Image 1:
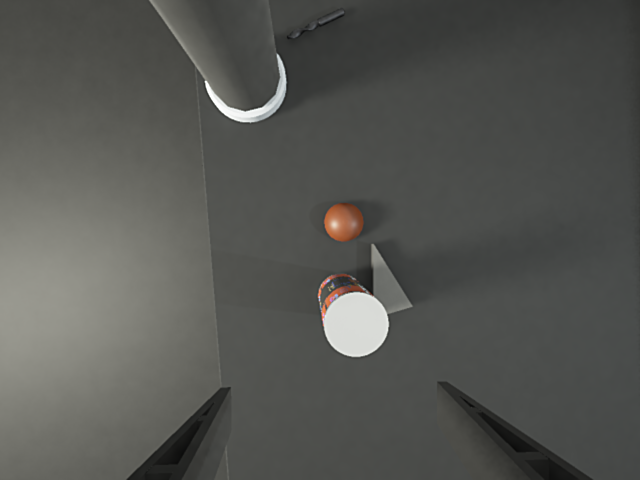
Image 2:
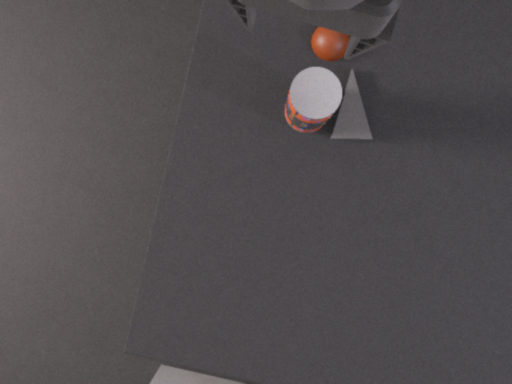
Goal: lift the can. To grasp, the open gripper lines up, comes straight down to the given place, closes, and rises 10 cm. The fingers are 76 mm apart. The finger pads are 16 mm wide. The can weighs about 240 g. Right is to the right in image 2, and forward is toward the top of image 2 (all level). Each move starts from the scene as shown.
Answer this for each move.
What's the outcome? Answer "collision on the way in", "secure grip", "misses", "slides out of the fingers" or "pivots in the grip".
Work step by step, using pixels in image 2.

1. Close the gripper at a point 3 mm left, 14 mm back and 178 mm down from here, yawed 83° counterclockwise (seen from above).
Open fingertips: (272, 123) and (300, 57)
Their height above the table: 113 mm
Way in: clear.
The fingers overlap it by 21 mm from their tips.
They meet a corner or a slope.
That's too steep for friction to hold.
Answer: slides out of the fingers

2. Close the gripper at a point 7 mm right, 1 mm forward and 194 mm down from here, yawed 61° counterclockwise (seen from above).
Open fingertips: (269, 103) and (320, 54)
Their height above the table: 97 mm
Way in: clear.
The fingers overlap it by 37 mm from their tips.
They meet a corner or a slope.
That's too steep for friction to hold.
Answer: slides out of the fingers
